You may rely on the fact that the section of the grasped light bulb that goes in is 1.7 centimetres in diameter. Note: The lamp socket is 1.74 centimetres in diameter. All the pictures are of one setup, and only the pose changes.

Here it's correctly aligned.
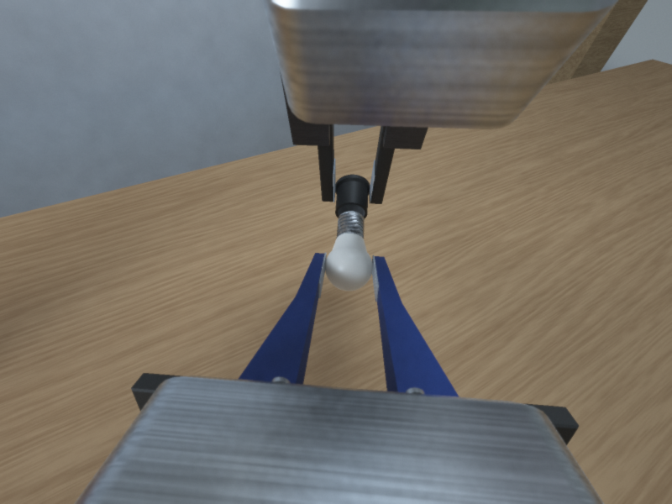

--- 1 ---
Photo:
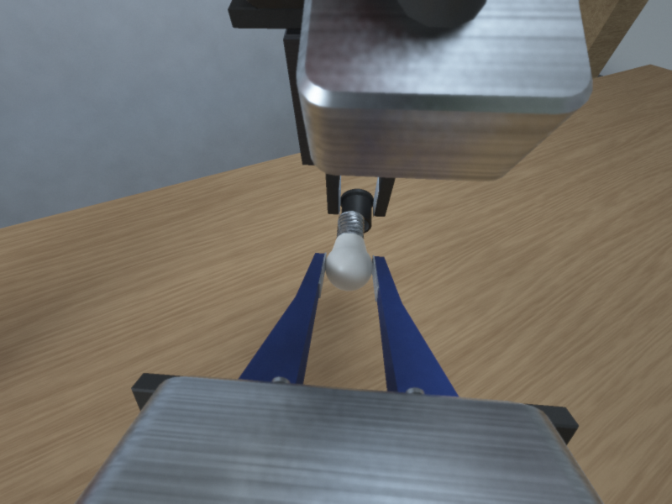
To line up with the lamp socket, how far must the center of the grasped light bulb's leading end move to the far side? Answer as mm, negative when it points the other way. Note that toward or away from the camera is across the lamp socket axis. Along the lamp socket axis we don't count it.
11.1
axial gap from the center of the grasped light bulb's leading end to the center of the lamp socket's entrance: 2.8 mm

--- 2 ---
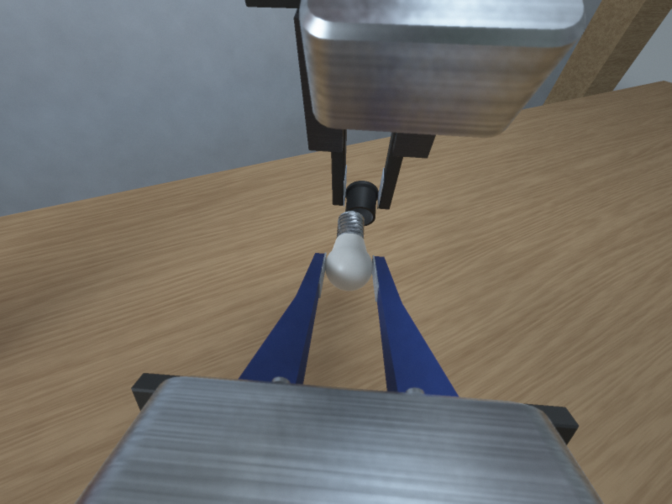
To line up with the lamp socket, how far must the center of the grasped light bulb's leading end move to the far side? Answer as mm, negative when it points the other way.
8.7
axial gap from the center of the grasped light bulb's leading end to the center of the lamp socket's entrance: 9.4 mm

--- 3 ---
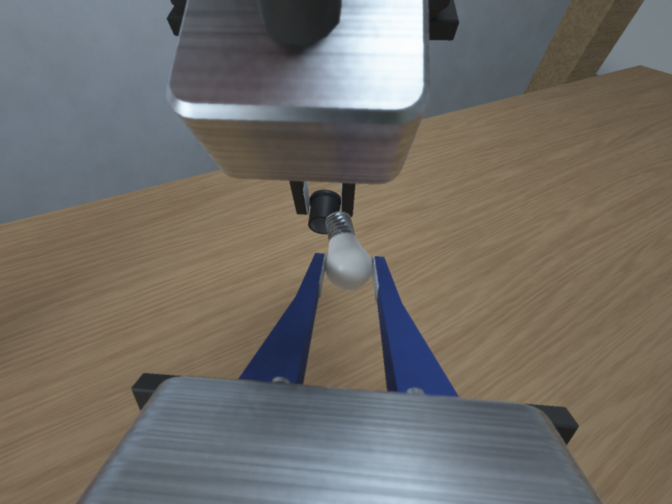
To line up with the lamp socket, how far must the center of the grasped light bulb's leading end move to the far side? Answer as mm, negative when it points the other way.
14.6
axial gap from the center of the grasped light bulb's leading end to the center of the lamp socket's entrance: 4.3 mm

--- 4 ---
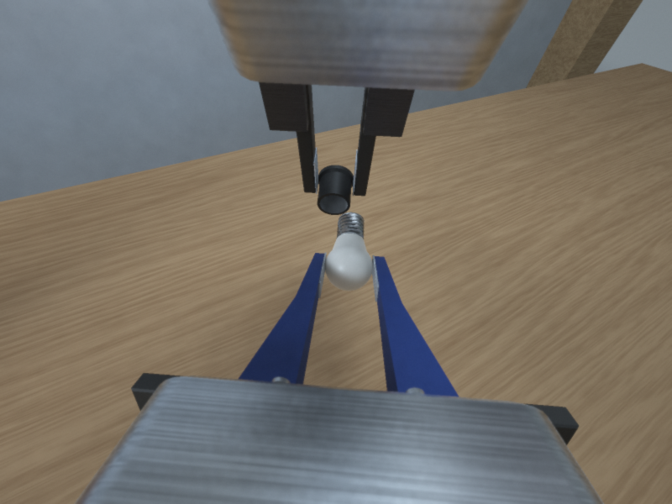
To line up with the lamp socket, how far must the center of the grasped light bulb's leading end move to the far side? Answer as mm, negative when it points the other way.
-8.0
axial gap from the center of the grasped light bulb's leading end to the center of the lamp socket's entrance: 5.1 mm

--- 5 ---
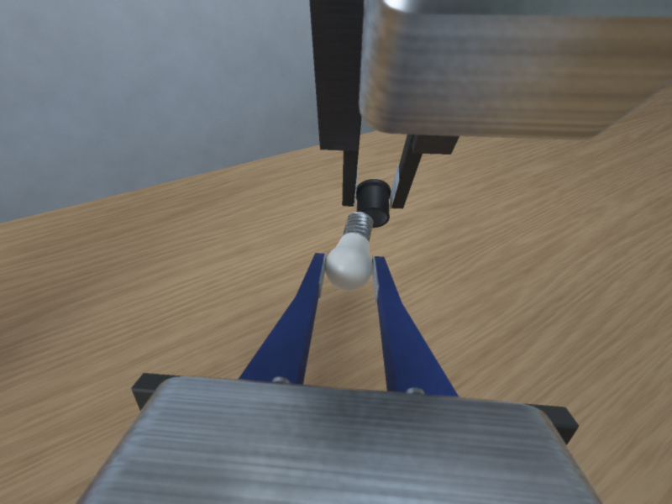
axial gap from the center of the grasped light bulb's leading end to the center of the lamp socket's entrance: 1.5 mm
